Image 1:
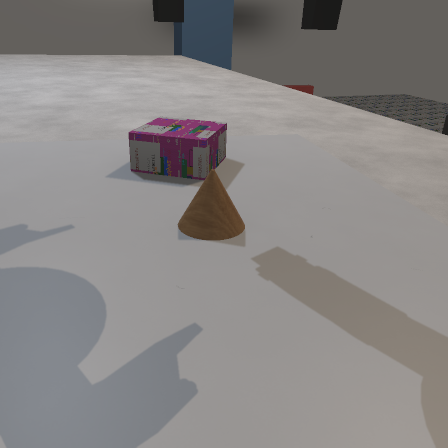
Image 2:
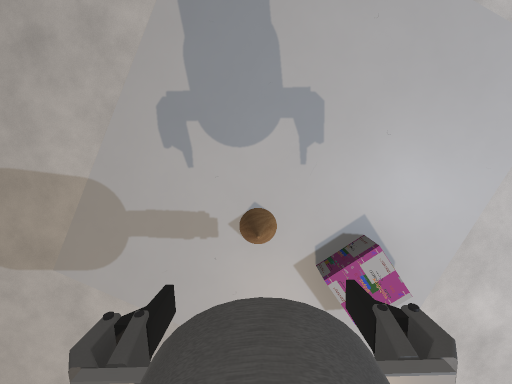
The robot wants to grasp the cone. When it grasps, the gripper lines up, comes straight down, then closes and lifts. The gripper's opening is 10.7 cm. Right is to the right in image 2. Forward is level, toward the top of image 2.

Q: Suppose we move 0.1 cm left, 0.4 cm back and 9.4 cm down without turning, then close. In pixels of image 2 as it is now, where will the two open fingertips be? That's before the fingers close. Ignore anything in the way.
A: (206, 247) and (309, 244)

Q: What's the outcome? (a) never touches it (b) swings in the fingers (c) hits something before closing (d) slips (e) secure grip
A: d

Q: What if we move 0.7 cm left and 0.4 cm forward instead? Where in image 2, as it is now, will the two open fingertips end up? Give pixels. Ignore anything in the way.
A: (162, 293) and (334, 288)

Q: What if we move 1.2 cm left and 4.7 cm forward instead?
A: (150, 226) and (329, 221)
